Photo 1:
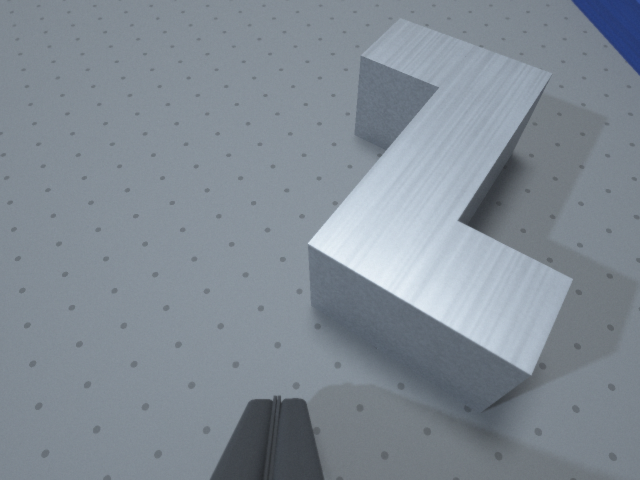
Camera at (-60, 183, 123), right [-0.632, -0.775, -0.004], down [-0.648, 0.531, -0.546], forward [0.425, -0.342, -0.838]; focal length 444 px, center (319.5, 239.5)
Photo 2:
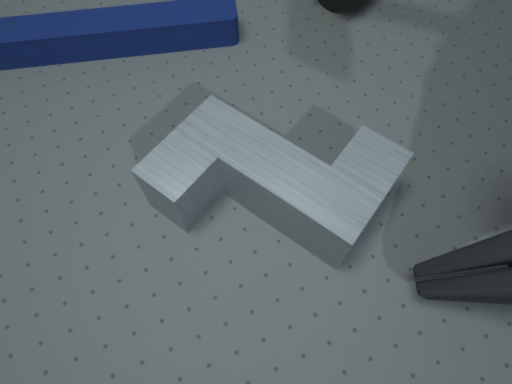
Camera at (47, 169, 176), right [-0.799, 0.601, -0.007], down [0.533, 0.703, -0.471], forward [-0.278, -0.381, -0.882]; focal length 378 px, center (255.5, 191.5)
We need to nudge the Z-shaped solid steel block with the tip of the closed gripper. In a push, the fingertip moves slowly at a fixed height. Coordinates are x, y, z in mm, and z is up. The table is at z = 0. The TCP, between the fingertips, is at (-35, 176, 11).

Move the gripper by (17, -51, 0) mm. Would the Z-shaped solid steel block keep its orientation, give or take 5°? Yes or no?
Yes
